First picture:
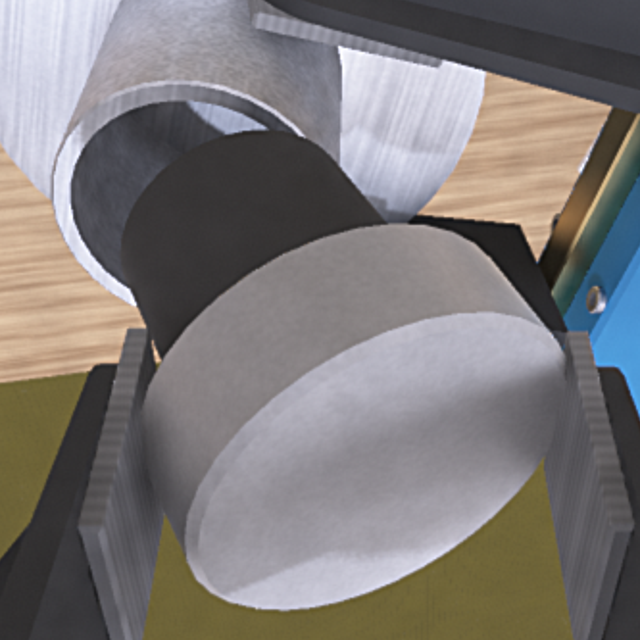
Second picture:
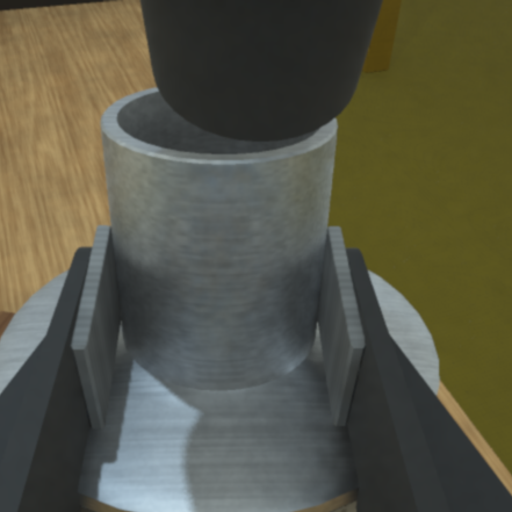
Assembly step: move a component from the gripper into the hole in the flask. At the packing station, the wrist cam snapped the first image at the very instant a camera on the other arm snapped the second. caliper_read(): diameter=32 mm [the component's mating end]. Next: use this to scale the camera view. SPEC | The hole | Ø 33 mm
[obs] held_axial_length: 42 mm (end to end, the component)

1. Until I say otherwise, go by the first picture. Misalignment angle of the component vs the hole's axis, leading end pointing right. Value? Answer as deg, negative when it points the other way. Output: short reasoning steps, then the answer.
Leading end at x=239, y=234
30 mm back along its center line: x=342, y=400
If it were straight, that would be at x=215, y=394
The difference has a component of 128.2 px right
At about 9.3 px/mm, that's 128.2 / 9.3 = 13.8 mm
Its tail end leans asin(13.8 / 30) = 27° that way, so its leading end points left
Answer: -27
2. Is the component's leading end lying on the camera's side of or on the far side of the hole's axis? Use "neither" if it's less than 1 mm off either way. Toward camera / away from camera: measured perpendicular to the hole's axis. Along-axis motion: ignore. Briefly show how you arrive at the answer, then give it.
The first picture: leading end at x=239, y=234, hole at x=196, y=214
The second picture: leading end at x=256, y=62, hole at x=220, y=115
Let g be the gap along the axis, d the offset away from the first picture's camera, and s the offset to the right in the first picture
s ≈ 5.8 mm
In the first picture it looks 1.1 mm out along the axis: 0.55 g + 0.83 d - 0.03 s = 1.1
In the second picture it looks 7.6 mm out along the axis: 0.95 g - 0.01 d - 0.32 s = 7.6
Solving: g = 9.9 mm, d = -5.0 mm
Answer: camera's side
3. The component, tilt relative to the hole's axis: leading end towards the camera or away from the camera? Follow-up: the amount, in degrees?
towards, 1°
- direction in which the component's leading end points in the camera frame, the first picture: [-0.47, -0.71, 0.53]
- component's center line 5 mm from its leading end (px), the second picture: x=257, y=34
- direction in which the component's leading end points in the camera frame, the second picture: [-0.05, 0.49, 0.87]
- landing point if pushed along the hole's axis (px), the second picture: x=254, y=127
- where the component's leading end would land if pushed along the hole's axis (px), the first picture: x=245, y=192
